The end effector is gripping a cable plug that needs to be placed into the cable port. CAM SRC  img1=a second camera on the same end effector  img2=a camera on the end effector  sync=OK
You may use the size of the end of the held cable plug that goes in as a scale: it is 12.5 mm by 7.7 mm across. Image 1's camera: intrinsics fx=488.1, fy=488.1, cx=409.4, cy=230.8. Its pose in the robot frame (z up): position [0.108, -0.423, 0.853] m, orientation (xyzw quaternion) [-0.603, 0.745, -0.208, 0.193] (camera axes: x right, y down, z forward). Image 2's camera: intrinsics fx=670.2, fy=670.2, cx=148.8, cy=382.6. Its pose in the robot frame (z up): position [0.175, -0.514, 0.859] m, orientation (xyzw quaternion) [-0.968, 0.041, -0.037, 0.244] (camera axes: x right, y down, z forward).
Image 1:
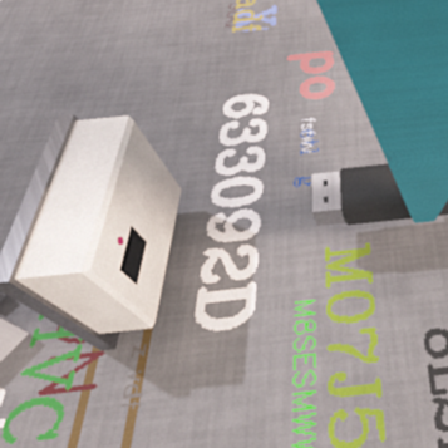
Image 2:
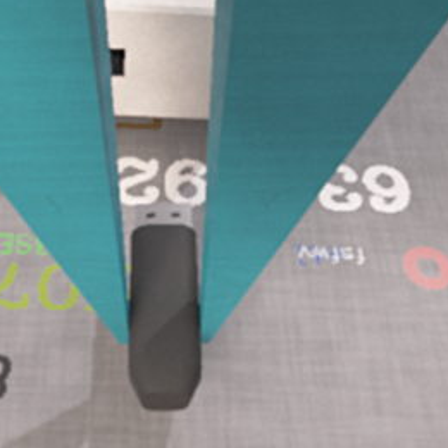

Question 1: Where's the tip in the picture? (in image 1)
(314, 200)
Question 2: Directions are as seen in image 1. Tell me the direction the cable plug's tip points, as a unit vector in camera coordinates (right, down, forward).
[-0.99, 0.10, -0.02]
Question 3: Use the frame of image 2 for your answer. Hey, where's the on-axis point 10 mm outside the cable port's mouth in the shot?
(98, 88)
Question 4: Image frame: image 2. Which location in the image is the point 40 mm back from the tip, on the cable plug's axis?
(164, 365)
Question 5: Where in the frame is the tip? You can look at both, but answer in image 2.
(163, 213)
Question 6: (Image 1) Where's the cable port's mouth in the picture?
(134, 255)
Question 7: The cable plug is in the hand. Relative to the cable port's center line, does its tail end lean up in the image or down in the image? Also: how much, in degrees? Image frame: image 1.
0 degrees
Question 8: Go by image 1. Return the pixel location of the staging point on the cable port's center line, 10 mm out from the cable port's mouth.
(173, 251)
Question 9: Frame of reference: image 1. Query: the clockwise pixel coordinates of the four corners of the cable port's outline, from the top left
(131, 225), (146, 242), (136, 285), (119, 269)
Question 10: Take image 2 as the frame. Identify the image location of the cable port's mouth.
(99, 61)
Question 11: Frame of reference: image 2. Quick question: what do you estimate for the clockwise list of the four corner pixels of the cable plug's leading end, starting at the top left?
(135, 202), (190, 201), (190, 224), (136, 225)
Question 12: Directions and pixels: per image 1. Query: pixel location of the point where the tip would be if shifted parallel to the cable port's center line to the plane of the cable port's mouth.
(156, 216)
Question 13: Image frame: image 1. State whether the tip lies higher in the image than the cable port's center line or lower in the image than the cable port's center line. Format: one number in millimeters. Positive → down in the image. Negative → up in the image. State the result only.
-9.8
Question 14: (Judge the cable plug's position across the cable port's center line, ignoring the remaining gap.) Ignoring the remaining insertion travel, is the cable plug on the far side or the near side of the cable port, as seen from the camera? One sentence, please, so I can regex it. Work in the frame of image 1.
It is on the far side.
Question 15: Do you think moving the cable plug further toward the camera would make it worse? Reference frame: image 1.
No
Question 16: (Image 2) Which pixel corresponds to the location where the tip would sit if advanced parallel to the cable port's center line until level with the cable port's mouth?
(161, 84)
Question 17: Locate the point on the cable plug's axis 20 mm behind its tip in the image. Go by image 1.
(384, 192)
